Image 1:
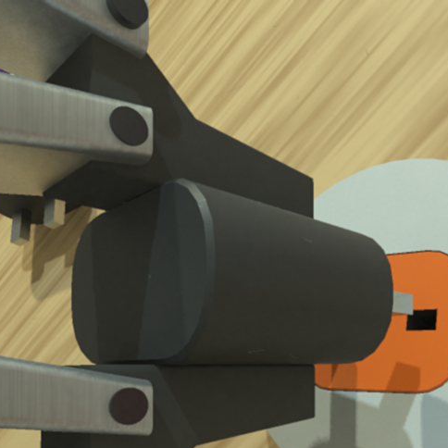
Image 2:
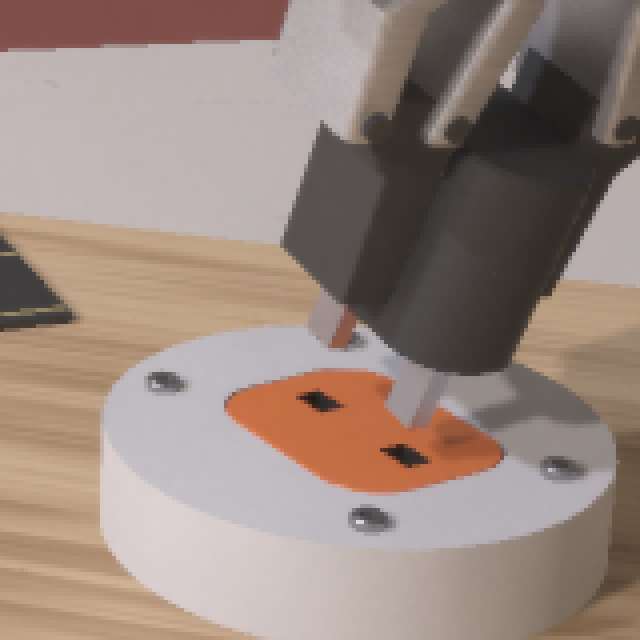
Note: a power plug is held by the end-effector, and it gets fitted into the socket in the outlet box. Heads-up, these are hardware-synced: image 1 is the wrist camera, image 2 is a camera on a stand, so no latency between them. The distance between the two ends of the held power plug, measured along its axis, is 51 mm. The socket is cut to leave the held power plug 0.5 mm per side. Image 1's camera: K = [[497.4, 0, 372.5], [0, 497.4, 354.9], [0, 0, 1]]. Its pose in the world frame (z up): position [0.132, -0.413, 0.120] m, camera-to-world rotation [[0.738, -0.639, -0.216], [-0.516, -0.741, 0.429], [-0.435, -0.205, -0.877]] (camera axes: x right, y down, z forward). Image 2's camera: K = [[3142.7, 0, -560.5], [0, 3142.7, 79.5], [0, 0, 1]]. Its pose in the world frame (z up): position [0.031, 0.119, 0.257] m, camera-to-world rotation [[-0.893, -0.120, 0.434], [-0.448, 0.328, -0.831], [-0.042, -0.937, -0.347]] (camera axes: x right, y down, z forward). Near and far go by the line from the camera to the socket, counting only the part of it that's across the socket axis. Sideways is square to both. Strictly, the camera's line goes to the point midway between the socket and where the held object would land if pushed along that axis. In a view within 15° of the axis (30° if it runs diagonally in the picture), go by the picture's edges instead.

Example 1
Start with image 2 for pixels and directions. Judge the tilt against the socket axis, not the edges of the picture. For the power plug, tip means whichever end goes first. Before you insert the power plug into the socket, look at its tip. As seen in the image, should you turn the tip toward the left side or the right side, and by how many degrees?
The right side, 17 degrees

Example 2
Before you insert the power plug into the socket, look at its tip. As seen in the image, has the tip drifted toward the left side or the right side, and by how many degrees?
The left side, 17 degrees

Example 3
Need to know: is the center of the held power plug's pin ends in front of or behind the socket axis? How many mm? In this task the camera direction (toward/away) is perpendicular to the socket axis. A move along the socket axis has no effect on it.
0 mm

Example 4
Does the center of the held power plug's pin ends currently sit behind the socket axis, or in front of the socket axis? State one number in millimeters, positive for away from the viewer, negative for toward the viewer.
0

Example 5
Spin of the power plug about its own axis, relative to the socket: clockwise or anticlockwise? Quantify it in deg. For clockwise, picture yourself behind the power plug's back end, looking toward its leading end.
0°

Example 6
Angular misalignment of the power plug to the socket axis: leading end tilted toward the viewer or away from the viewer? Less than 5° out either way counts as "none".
none

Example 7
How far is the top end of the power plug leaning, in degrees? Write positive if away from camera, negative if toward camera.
-3°
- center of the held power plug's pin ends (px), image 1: [361, 310]
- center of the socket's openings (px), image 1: [377, 321]
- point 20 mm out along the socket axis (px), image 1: [335, 295]
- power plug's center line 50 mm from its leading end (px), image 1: [132, 281]
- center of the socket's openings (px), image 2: [362, 427]
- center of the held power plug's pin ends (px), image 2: [364, 378]
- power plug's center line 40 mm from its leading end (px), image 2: [455, 171]
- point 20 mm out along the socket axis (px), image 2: [369, 316]
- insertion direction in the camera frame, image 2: [0.04, 0.94, 0.35]
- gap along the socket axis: 9 mm
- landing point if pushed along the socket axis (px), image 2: [361, 427]
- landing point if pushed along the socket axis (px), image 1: [378, 321]

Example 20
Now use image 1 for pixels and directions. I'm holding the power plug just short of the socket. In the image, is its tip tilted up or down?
Up

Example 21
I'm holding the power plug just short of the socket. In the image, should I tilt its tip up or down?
Down
